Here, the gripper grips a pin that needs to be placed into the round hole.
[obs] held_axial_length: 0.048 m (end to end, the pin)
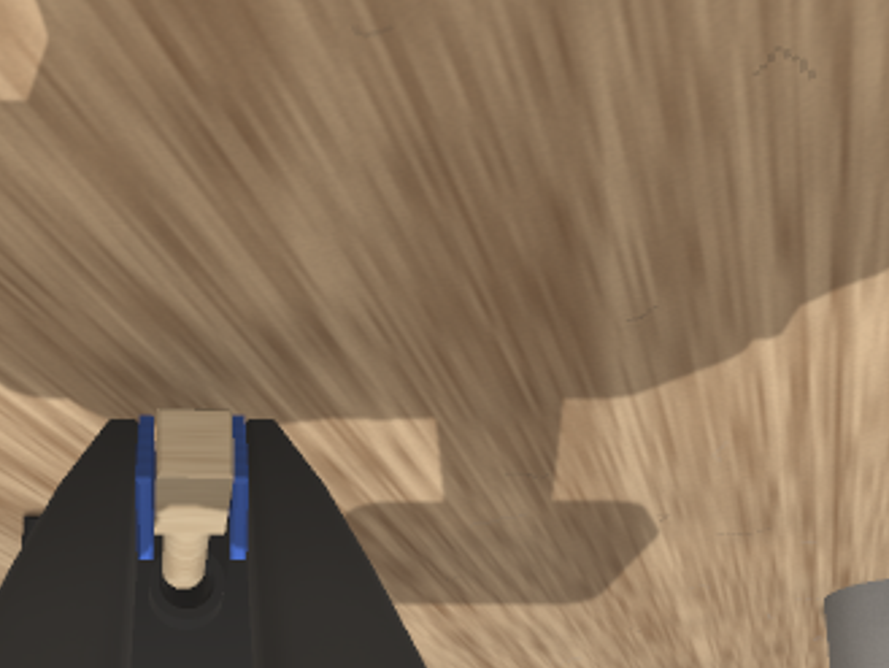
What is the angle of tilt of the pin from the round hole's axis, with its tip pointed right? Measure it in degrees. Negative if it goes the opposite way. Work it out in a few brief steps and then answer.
Tip at [183, 568]
30 mm back along its center line: [189, 497]
If it were straight, that would be at [188, 501]
The difference has a component of 0.7 px right
At about 7.07 px/mm, that's 0.7 / 7.07 = 0.1 mm
Its rear end leans asin(0.1 / 30) = 0° that way
Answer: 0
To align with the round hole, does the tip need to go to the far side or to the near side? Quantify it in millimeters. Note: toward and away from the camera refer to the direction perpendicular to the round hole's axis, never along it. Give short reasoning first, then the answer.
Tip at [183, 568], round hole at [187, 581]
Gap along the axis ≈ 5.1 mm
Pushed straight in, it lands at [182, 578]
Its miss has a component of 2.7 px to the far side
Scale that way ≈ 5.8 px/mm
Offset = 2.7 / 5.8 = 0.5 mm
Answer: near side, 0.5 mm
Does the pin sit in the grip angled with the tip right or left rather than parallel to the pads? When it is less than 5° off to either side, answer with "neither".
neither
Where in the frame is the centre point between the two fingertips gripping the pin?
[191, 453]
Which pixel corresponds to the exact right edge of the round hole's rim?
[210, 583]
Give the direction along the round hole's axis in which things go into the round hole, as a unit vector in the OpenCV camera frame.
[-0.03, 0.48, 0.88]
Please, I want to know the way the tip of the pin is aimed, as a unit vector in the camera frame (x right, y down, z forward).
[-0.04, 0.49, 0.87]
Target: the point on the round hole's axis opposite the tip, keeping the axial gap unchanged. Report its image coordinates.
[188, 572]
